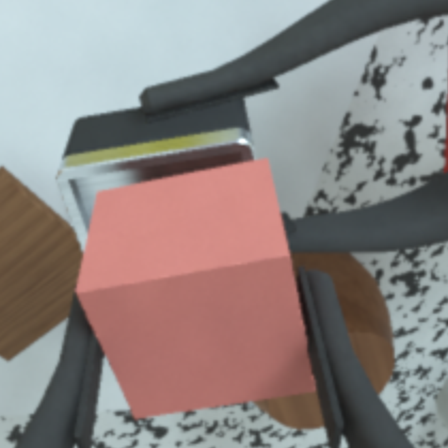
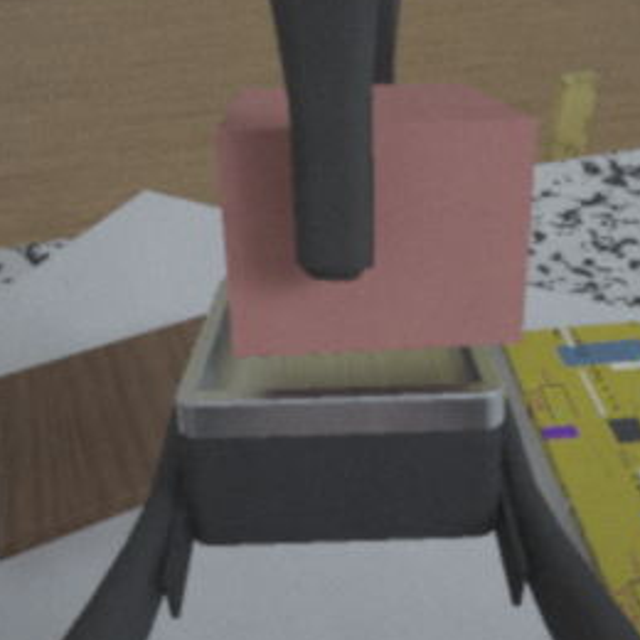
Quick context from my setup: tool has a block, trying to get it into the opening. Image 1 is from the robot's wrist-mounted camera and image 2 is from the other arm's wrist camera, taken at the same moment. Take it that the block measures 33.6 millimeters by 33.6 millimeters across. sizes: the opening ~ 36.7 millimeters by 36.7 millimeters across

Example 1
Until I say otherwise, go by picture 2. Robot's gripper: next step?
Twist the block 3° clockwise, as seen from its tail end. Move the block 4.0 mm left and 7.0 mm to the far side. Then guide it straight in.

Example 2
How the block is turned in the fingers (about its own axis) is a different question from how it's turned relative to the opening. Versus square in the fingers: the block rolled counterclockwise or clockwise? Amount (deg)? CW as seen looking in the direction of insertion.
11° counterclockwise
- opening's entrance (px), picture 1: (171,232)
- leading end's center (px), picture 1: (200,239)
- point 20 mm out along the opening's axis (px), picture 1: (169,301)
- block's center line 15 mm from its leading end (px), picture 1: (202,294)
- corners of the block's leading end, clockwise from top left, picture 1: (97,190), (267,157), (292,282), (143,308)
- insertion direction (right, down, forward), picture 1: [-0.01, -0.51, 0.86]
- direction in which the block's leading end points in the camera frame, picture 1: [-0.01, -0.51, 0.86]
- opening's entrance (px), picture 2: (338,321)
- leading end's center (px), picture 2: (365,291)
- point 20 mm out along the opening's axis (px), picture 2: (335,196)
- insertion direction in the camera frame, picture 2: [0.02, 0.95, 0.31]
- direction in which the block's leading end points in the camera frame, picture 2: [0.02, 0.95, 0.31]
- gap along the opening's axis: 8.1 mm
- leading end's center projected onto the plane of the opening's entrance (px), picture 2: (366,343)
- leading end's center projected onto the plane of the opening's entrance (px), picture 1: (199,214)
